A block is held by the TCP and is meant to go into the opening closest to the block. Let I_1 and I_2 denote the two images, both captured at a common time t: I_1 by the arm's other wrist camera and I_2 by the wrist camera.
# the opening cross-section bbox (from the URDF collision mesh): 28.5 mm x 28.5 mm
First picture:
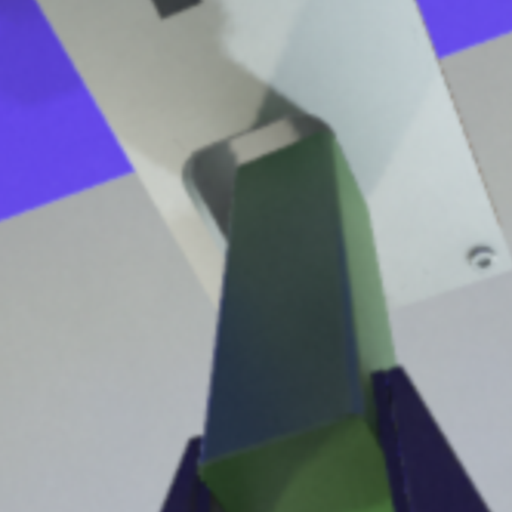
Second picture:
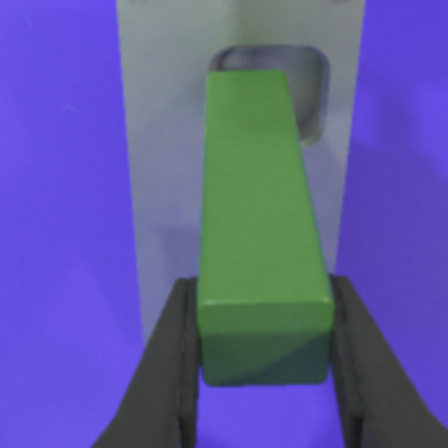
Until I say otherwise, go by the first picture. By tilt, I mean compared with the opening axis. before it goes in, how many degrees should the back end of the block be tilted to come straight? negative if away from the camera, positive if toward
-2°

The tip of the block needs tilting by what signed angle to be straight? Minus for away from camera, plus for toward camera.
+2°

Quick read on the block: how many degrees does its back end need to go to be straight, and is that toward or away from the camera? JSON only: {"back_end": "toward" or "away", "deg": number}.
{"back_end": "away", "deg": 2}

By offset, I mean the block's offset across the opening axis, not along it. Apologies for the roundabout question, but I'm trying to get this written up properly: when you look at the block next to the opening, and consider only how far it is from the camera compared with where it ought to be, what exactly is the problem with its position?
It's too close to the camera

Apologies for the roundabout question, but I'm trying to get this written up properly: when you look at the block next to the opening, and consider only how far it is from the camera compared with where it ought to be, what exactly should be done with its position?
Move it farther from the camera

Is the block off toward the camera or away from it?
toward

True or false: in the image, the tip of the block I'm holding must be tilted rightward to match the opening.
False

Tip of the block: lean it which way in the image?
Left

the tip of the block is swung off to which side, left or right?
right

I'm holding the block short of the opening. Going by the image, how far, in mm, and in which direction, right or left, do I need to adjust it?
5 mm, left

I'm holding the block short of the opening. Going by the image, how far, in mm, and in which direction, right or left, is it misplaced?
5 mm, right

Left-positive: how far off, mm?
-5 mm
